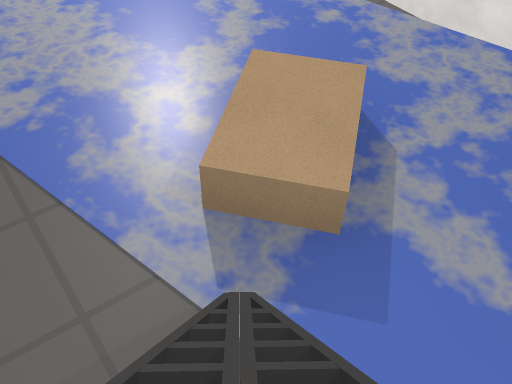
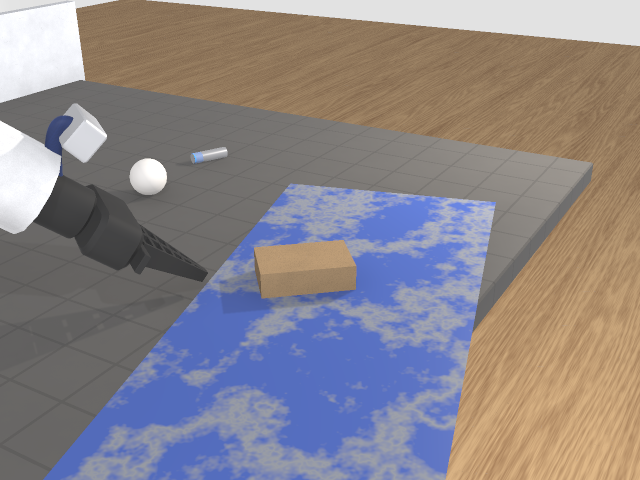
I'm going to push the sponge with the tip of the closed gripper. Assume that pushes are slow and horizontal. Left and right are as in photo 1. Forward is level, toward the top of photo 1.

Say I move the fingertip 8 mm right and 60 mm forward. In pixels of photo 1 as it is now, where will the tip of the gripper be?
(261, 179)

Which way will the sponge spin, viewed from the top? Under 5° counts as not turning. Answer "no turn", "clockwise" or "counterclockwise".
no turn

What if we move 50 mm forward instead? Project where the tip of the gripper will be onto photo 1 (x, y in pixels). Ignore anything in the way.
(242, 197)

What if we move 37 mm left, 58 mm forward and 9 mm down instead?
(155, 196)
